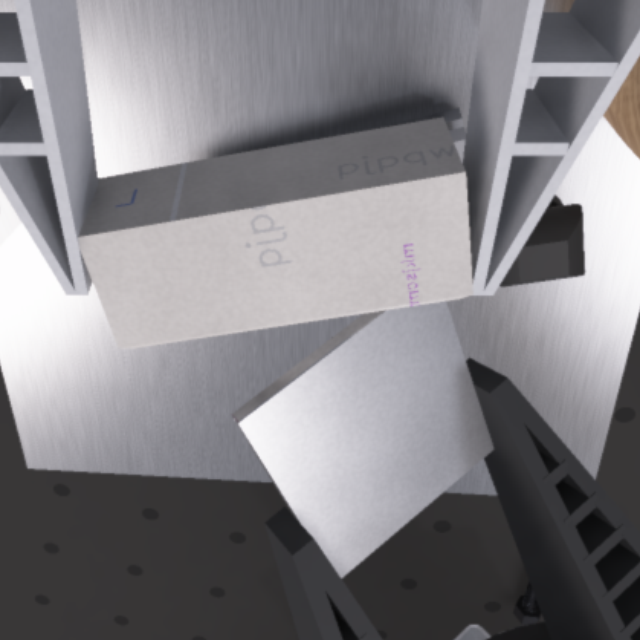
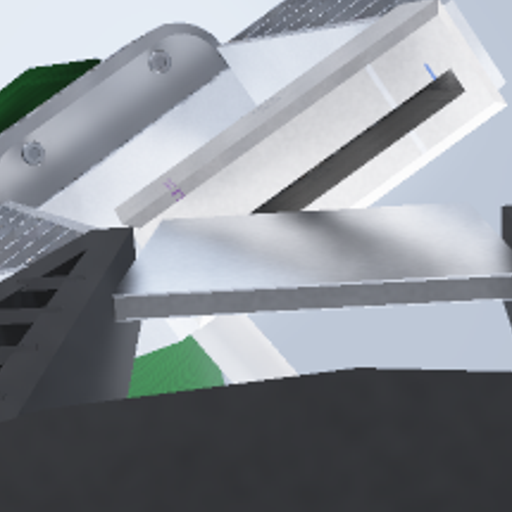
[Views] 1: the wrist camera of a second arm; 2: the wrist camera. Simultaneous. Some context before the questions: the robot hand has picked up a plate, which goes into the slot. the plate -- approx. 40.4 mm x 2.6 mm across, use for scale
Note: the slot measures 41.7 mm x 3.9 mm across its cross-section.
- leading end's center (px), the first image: [336, 340]
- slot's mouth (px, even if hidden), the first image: [282, 303]
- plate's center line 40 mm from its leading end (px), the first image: [402, 486]
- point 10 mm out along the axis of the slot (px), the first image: [294, 352]
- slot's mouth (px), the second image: [337, 167]
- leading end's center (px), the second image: [315, 220]
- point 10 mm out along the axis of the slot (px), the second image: [354, 173]
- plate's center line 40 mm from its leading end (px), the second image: [320, 280]
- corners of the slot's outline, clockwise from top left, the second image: [205, 244], [450, 68], [466, 91], [222, 267]
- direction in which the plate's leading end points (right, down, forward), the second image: [0.02, -0.16, 0.99]
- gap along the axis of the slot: 6.6 mm
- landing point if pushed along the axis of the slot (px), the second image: [305, 214]
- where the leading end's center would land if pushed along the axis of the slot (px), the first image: [329, 307]
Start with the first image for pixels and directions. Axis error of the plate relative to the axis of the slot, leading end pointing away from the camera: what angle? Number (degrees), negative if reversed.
-3
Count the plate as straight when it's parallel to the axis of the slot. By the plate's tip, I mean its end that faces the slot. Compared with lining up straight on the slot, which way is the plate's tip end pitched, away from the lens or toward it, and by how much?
Toward the lens, 3°
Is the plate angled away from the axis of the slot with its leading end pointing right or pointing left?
left
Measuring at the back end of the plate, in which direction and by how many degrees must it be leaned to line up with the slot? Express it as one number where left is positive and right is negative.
+11°
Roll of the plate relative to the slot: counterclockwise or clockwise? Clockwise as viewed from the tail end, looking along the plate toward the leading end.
clockwise
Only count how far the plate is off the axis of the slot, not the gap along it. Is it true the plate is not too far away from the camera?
Yes
